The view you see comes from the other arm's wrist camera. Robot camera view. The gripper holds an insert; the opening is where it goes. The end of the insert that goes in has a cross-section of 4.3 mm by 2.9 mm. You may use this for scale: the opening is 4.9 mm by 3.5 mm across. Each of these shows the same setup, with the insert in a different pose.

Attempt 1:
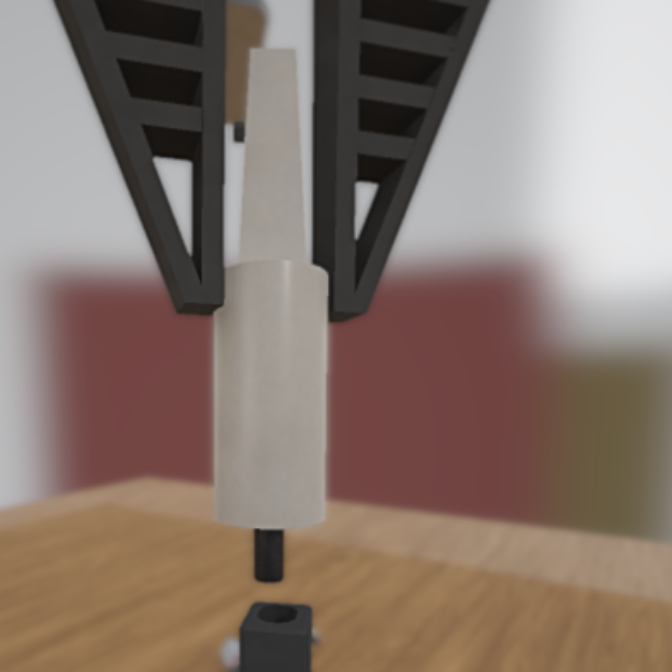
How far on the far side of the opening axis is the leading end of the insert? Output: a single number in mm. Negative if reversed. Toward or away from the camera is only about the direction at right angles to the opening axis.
3.0
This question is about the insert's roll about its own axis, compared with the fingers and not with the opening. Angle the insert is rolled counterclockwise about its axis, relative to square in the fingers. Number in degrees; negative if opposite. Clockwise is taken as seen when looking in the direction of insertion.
-15
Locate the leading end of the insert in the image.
[268, 577]
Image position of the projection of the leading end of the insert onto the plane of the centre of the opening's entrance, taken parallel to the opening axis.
[268, 603]

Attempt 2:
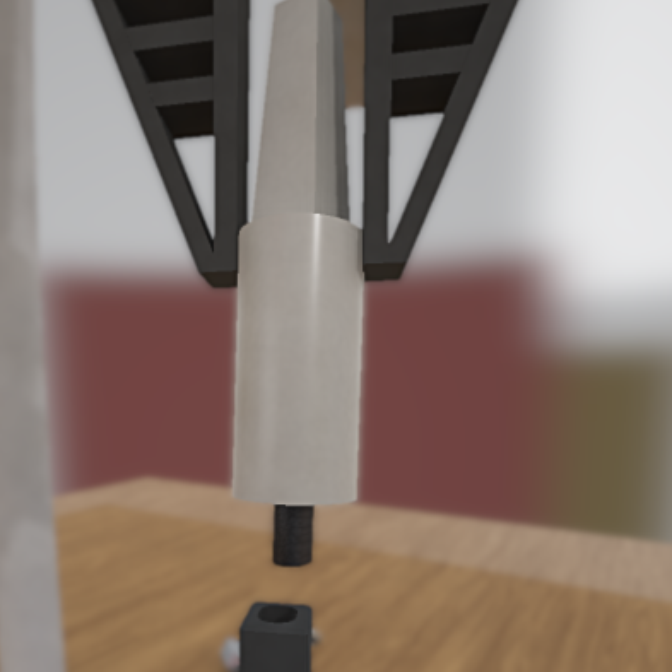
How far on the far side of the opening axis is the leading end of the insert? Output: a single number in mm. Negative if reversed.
-1.0
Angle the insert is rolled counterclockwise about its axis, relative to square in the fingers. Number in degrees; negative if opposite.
-24
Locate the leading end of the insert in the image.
[292, 563]
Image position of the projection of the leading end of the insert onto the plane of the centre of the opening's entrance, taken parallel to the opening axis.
[292, 617]

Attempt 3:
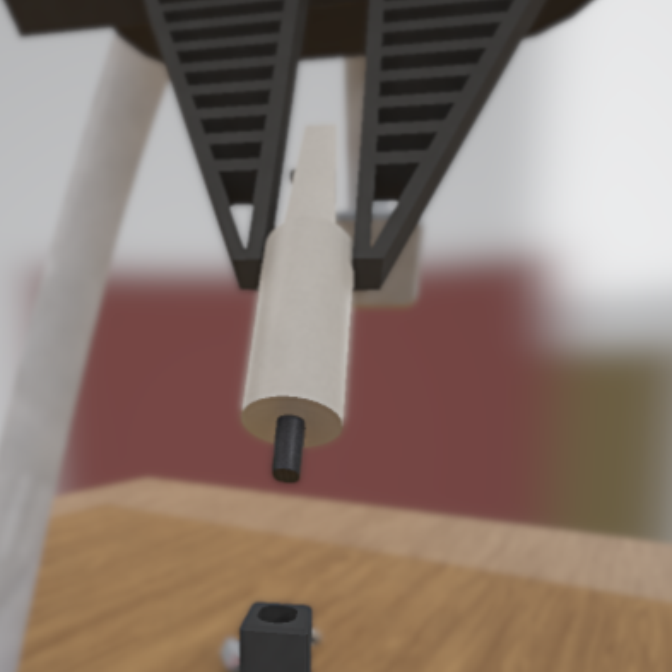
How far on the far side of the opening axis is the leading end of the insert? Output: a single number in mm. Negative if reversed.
5.5
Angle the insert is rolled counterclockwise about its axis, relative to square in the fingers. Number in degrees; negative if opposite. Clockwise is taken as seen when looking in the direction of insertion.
0
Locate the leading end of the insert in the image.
[285, 476]
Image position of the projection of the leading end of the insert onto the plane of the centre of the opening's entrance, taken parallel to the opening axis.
[284, 595]

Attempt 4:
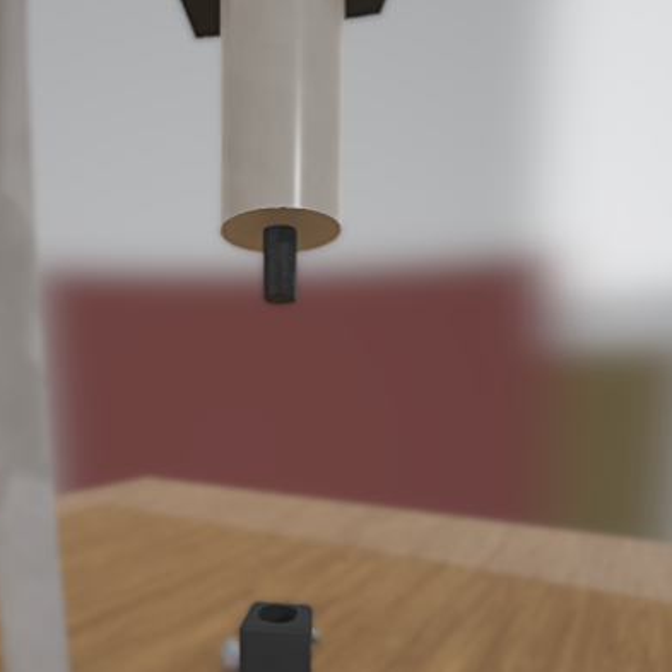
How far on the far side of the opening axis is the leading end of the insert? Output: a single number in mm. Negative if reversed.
0.0
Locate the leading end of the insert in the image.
[279, 300]
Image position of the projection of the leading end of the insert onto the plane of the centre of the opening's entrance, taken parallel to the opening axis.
[277, 613]
